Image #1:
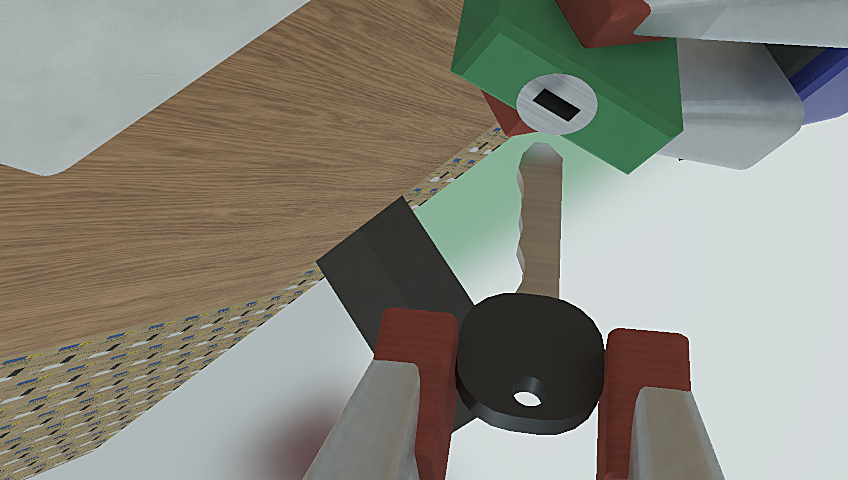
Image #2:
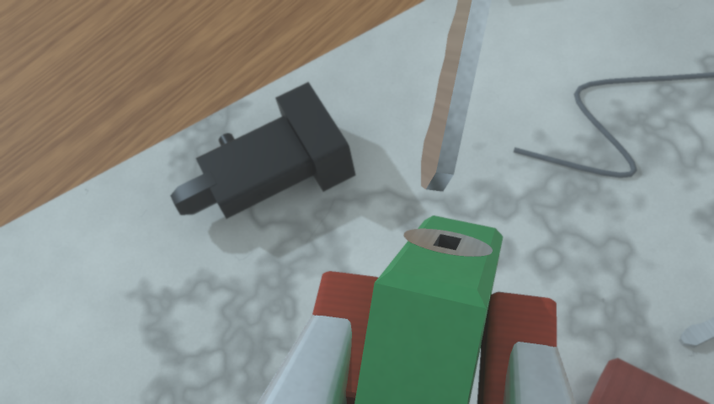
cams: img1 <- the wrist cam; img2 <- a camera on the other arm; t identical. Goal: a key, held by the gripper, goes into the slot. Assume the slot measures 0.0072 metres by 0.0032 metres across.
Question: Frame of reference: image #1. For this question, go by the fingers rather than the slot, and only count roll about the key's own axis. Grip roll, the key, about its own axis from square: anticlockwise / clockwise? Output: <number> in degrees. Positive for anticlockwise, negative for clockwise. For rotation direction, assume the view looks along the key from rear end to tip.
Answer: -6
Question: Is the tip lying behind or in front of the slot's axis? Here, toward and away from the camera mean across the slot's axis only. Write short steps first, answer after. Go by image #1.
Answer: Image #1: tip at x=540, y=148, slot at x=556, y=105
Image #2: tip at x=431, y=188, slot at x=447, y=242
Let g be the gap along the axis, d the offset away from image #1's camera, and s the offset to the right in image #1
s ≈ -2.0 mm
In image #1 it looks 6.8 mm out along the axis: 0.65 g + 0.76 d + 0.01 s = 6.8
In image #2 it looks 6.9 mm out along the axis: 0.97 g - 0.13 d - 0.22 s = 6.9
Solving: g = 7.1 mm, d = 2.9 mm
Answer: Behind
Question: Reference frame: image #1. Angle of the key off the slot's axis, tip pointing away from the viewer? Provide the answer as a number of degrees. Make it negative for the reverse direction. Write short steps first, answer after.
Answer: Tip at x=540, y=148
30 mm back along its center line: x=532, y=302
If it were straight, that would be at x=527, y=305
The difference has a component of 3.2 px toward the viewer
At about 4.4 px/mm, that's 3.2 / 4.4 = 0.7 mm
Its rear end leans asin(0.7 / 30) = 1° that way, so its tip points away from the viewer
Answer: 1
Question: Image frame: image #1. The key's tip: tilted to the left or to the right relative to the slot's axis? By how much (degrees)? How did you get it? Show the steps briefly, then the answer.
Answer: Tip at x=540, y=148
30 mm back along its center line: x=532, y=302
If it were straight, that would be at x=527, y=305
The difference has a component of 4.2 px to the right
At about 7.6 px/mm, that's 4.2 / 7.6 = 0.6 mm
Its rear end leans asin(0.6 / 30) = 1° that way, so its tip points to the left
Answer: Left, 1°
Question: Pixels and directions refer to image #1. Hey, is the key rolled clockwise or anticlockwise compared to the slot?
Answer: Anticlockwise
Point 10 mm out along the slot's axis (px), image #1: x=553, y=149
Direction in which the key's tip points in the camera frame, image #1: [0.13, -0.75, 0.65]
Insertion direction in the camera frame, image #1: [0.14, -0.76, 0.63]
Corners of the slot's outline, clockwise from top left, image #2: x=440, y=234, x=461, y=238, x=455, y=250, x=432, y=245
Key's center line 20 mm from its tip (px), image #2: x=461, y=45
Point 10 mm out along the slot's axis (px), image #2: x=460, y=173
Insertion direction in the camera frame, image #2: [-0.15, 0.96, 0.22]
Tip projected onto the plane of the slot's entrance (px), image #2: x=423, y=236
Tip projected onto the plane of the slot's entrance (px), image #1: x=542, y=118
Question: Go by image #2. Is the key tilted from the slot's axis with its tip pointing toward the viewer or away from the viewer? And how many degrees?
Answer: 0°
